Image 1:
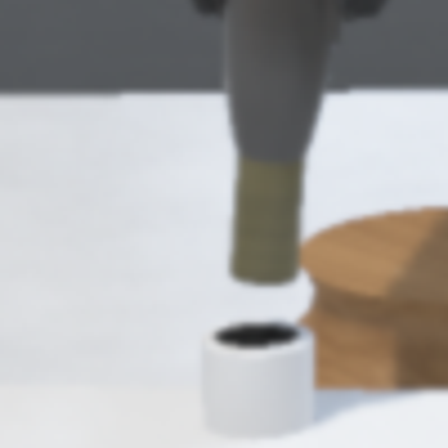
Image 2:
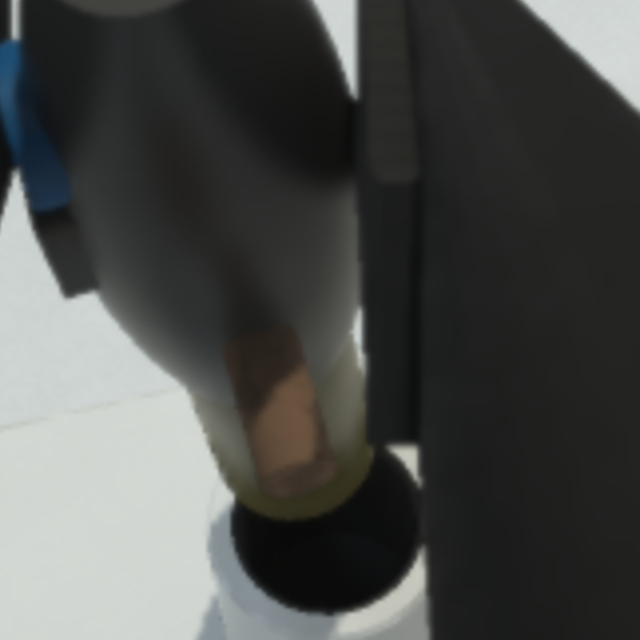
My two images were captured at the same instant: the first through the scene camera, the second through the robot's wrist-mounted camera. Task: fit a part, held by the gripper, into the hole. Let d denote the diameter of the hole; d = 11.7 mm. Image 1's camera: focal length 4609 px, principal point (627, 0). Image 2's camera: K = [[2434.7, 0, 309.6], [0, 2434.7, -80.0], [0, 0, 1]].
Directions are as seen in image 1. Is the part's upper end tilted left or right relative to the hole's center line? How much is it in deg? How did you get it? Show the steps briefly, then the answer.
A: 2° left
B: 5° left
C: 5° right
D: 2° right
Bottom at (263, 277)
30 mm back along its center line: (276, 75)
If it were straight, that would be at (259, 77)
The difference has a component of 16.7 px right
At about 6.99 px/mm, that's 16.7 / 6.99 = 2.4 mm
Its upper end leans asin(2.4 / 30) = 5° that way, so its bottom points left
Answer: C
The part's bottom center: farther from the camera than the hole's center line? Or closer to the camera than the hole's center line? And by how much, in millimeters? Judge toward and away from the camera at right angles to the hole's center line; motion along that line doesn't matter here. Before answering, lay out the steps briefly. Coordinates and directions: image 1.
Image 1: bottom at (263, 277), hole at (257, 335)
Image 2: bottom at (295, 443), hole at (327, 520)
Let g be the gap along the axis, d the offset away from image 1's camera, and s the offset to the right in image 1
s ≈ 1.1 mm
In image 1 it looks 8.4 mm out along the axis: 0.95 g + 0.31 d = 8.4
In image 2 it looks 4.9 mm out along the axis: 0.39 g - 0.89 d - 0.24 s = 4.9
Solving: g = 9.4 mm, d = -1.7 mm
Answer: 1.7 mm closer
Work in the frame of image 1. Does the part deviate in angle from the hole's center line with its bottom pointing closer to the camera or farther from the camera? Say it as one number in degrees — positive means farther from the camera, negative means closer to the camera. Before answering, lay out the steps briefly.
If it were straight, the part would be seen about 73° from end-on
It's seen about 75° from end-on
Its upper end leans 75 - 73 = 2° farther from the camera, so its bottom points closer to the camera
Answer: -2
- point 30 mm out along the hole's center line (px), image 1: (253, 136)
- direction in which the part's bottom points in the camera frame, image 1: [-0.08, 0.98, 0.20]
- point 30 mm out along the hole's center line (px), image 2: (304, 306)
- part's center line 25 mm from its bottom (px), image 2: (241, 274)
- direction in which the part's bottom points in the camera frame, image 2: [0.11, 0.55, 0.83]
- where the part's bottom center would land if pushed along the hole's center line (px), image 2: (303, 503)
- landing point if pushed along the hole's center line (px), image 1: (264, 338)
